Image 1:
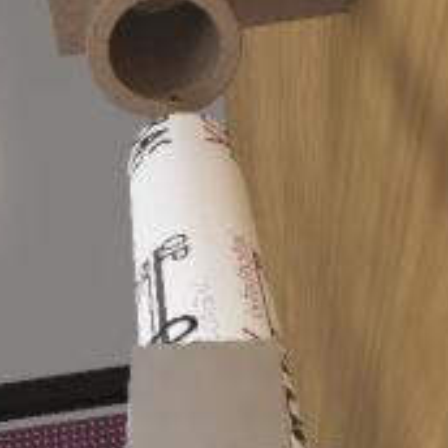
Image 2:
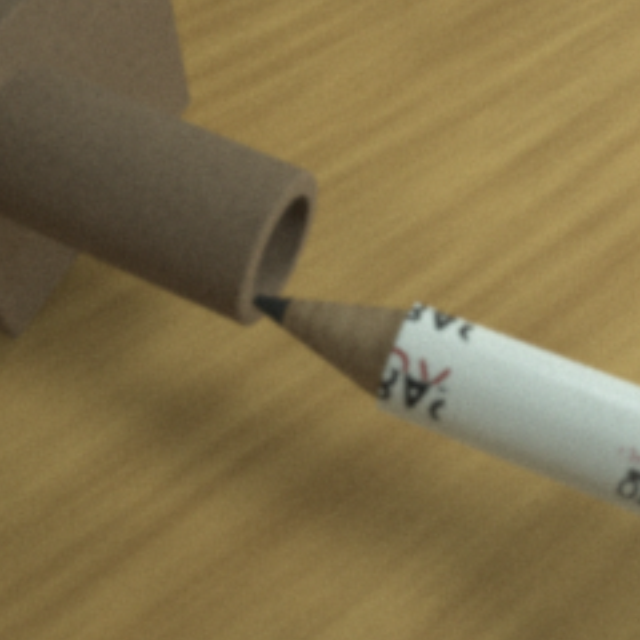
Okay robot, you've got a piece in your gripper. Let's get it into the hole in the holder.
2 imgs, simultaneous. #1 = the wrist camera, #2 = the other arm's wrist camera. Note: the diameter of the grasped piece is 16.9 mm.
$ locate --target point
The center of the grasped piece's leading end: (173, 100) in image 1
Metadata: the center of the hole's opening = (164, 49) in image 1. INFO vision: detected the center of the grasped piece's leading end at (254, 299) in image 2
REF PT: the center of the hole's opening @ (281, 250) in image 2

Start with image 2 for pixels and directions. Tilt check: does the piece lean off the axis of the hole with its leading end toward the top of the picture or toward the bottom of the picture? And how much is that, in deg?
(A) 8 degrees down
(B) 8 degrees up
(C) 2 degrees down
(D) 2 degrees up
C
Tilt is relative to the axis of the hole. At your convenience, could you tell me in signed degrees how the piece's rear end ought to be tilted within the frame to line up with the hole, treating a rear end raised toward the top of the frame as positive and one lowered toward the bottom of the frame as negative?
-2°
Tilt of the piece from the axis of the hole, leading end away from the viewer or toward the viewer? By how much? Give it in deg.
1 degree toward
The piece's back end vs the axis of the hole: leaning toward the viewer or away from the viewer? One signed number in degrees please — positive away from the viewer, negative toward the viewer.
1
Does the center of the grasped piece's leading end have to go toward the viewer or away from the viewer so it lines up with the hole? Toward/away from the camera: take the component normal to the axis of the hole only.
away
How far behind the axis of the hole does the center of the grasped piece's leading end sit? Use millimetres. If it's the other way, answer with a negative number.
-3.7
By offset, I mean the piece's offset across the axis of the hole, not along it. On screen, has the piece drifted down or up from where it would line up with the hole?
Down
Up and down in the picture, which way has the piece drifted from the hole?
Down
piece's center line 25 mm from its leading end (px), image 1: (183, 166)
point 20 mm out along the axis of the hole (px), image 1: (172, 103)
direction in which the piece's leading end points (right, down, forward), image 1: [-0.06, -0.54, 0.84]
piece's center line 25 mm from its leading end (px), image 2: (405, 359)
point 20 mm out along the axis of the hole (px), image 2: (397, 299)
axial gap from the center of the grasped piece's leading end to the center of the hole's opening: 0.2 mm
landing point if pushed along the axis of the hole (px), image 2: (252, 299)
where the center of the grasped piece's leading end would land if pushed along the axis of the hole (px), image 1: (173, 99)
